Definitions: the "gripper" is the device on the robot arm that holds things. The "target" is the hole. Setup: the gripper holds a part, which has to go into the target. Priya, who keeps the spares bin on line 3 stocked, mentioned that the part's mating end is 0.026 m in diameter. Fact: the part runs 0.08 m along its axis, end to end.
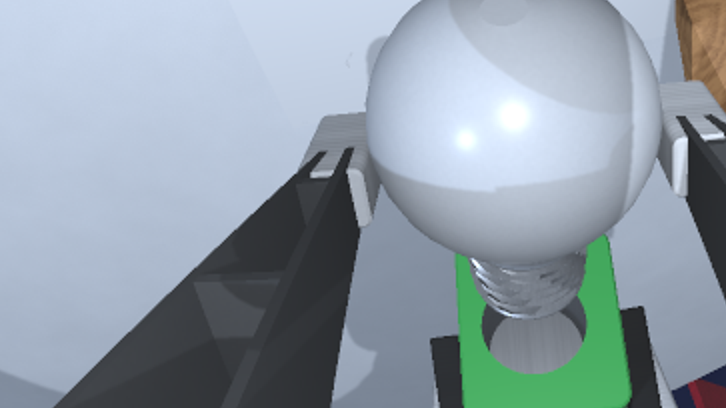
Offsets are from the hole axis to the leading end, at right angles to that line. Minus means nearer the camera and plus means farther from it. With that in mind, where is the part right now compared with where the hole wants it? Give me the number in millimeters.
+4 mm
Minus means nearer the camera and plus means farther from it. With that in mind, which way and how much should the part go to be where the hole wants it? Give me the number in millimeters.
-4 mm
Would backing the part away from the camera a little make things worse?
Yes
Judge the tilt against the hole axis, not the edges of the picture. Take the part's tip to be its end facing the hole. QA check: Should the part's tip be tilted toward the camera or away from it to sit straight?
The tip should be tilted 5° away from the camera.
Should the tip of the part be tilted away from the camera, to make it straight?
Yes
